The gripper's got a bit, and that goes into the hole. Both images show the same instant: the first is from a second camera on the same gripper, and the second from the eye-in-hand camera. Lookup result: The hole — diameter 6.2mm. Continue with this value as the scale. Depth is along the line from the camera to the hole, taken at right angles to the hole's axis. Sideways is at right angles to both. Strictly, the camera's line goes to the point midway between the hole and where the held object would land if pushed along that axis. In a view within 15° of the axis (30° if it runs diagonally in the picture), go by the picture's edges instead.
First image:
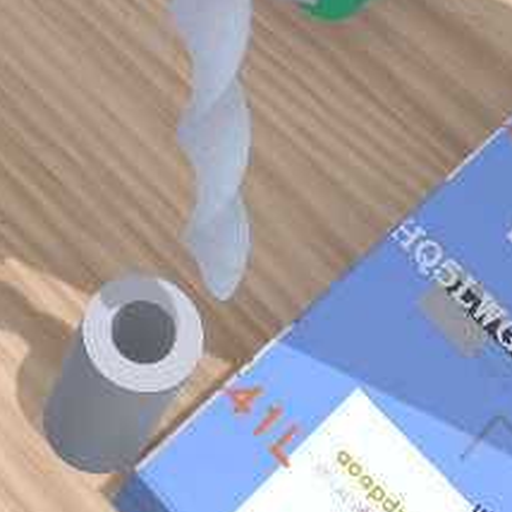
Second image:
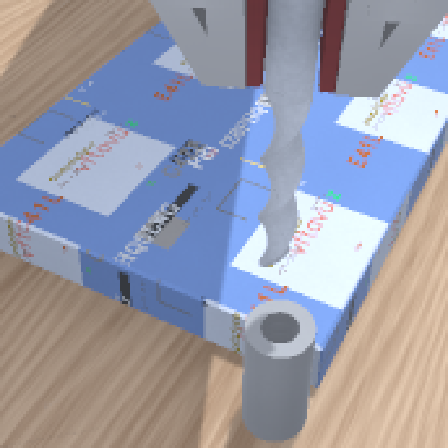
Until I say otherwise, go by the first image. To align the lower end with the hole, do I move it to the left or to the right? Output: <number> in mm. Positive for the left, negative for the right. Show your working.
Lower end at [216, 272], hole at [143, 332]
Gap along the axis ≈ 12.8 mm
Pushed straight in, it lands at [181, 332]
Its miss has a component of 33.1 px to the right
Scale that way ≈ 10.76 px/mm
Offset = 33.1 / 10.76 = 3.1 mm
Answer: 3.1
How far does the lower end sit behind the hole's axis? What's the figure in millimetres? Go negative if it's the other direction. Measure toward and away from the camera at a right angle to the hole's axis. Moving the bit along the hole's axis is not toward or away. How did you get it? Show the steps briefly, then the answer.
The first image: lower end at [216, 272], hole at [143, 332]
The second image: lower end at [274, 255], hole at [280, 327]
Let g be the gap along the axis, d the offset away from the first image's camera, and s the offset to the right in the first image
s ≈ 3.1 mm
In the first image it looks 7.3 mm out along the axis: 0.45 g + 0.89 d - 0.02 s = 7.3
In the second image it looks 10.6 mm out along the axis: 0.63 g + 0.06 d + 0.77 s = 10.6
Solving: g = 12.9 mm, d = 1.8 mm
Answer: 1.8
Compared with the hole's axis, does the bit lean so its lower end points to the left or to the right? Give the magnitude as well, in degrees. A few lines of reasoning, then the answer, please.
Lower end at [216, 272]
30 mm back along its center line: [210, 51]
If it were straight, that would be at [323, 87]
The difference has a component of 116.4 px to the left
At about 14.03 px/mm, that's 116.4 / 14.03 = 8.3 mm
Its back end leans asin(8.3 / 30) = 16° that way, so its lower end points to the right
Answer: 16° right
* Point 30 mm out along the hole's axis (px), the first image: [227, 173]
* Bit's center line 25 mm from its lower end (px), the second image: [282, 163]
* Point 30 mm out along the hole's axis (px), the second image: [289, 184]
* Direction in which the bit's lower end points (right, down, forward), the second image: [-0.08, 0.62, 0.78]
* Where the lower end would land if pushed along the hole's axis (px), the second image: [271, 311]
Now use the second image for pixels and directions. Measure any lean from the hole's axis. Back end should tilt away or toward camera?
away
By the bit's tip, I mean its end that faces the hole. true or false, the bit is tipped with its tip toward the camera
false
